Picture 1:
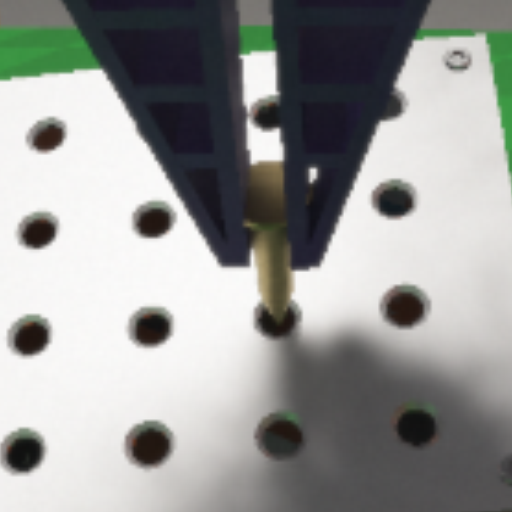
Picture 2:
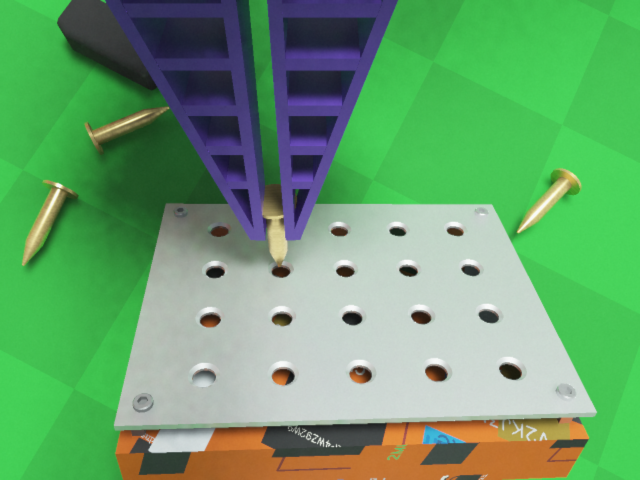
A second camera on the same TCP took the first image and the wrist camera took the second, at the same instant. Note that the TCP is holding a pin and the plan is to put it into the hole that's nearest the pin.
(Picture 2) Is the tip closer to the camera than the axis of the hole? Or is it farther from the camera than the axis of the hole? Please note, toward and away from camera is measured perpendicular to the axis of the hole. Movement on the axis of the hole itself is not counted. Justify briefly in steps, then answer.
Picture 2: tip at (279, 266), hole at (280, 269)
Picture 1: tip at (278, 322), hole at (276, 316)
Let g be the gap along the axis, d the offset away from picture 2's camera, and s the offset to the right in picture 2
s ≈ -0.3 mm
In picture 2 it looks 0.9 mm out along the axis: 0.75 g + 0.66 d = 0.9
In picture 1 it looks -0.9 mm out along the axis: 0.47 g - 0.86 d + 0.17 s = -0.9
Solving: g = 0.2 mm, d = 1.1 mm
Answer: farther
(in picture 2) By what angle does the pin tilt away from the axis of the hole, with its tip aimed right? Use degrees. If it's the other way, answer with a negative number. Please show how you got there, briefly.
Tip at (279, 266)
20 mm back along its center line: (275, 220)
If it were straight, that would be at (280, 210)
The difference has a component of 4.3 px left
At about 3.71 px/mm, that's 4.3 / 3.71 = 1.2 mm
Its rear end leans asin(1.2 / 20) = 3° that way, so its tip points right
Answer: 3
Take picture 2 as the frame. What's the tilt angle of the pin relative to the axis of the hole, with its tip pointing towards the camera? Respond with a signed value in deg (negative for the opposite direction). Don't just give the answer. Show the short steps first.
Tip at (279, 266)
20 mm back along its center line: (275, 220)
If it were straight, that would be at (280, 210)
The difference has a component of 8.1 px closer to the camera
At about 2.2 px/mm, that's 8.1 / 2.2 = 3.7 mm
Its rear end leans asin(3.7 / 20) = 11° that way, so its tip points farther from the camera
Answer: -11
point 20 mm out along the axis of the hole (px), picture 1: (260, 248)
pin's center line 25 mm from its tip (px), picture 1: (269, 206)
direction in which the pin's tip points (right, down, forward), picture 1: [0.00, 0.65, 0.76]
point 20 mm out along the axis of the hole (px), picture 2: (281, 214)
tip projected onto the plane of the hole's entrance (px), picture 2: (279, 266)
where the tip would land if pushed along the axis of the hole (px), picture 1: (279, 323)
